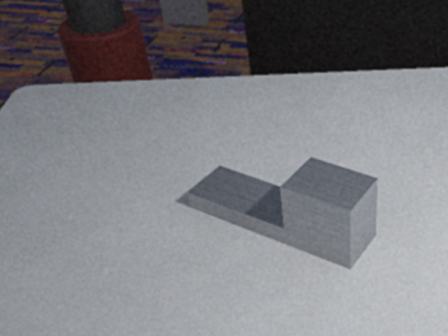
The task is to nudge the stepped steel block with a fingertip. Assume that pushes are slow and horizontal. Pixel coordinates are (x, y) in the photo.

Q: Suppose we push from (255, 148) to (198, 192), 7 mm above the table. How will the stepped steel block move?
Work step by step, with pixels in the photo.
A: In the photo, it goes mostly left.
The center of mass is at (303, 209). Projected to the push's height, it's at (304, 222).
The push's line passes above the center of mass.
Pushing left, above the center of mass, turns it counterclockwise.
Answer: It slides, and turns counterclockwise by about 15° (seen from above).
